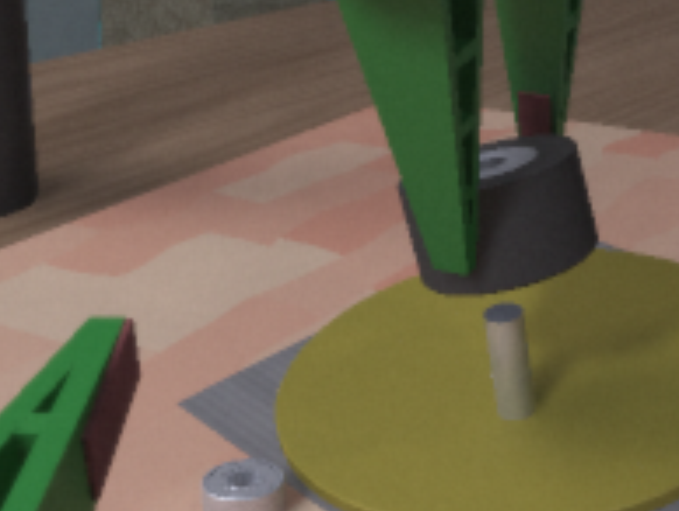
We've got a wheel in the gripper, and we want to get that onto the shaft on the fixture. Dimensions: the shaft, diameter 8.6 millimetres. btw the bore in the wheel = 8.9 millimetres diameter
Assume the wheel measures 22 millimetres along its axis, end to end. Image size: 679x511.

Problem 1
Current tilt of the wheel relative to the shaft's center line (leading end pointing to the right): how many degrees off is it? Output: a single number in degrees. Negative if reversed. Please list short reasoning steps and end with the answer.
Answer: Leading end at [510, 261]
20 mm back along its center line: [488, 171]
If it were straight, that would be at [498, 174]
The difference has a component of 9.9 px to the left
At about 4.85 px/mm, that's 9.9 / 4.85 = 2.0 mm
Its rear end leans asin(2.0 / 20) = 6° that way, so its leading end points to the right
Final answer: 6
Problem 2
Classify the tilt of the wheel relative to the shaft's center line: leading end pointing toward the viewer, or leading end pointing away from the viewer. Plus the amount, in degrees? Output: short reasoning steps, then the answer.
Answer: If it were straight, the wheel would be seen about 63° from end-on
It's seen about 72° from end-on
Its rear end leans 72 - 63 = 9° away from the viewer, so its leading end points toward the viewer
Final answer: Toward, 9°
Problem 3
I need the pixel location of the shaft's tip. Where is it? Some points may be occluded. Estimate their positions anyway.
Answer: [503, 312]
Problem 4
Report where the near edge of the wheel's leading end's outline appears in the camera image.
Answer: [513, 291]
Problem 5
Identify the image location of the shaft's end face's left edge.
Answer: [483, 315]
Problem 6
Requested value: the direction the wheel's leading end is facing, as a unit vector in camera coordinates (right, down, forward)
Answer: [0.24, 0.95, 0.20]
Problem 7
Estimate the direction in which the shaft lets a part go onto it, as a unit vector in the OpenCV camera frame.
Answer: [0.13, 0.93, 0.35]
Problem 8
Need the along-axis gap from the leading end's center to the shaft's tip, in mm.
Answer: 12.9 mm
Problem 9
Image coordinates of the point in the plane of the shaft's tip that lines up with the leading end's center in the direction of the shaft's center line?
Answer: [518, 314]
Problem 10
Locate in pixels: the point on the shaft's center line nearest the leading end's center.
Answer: [495, 259]
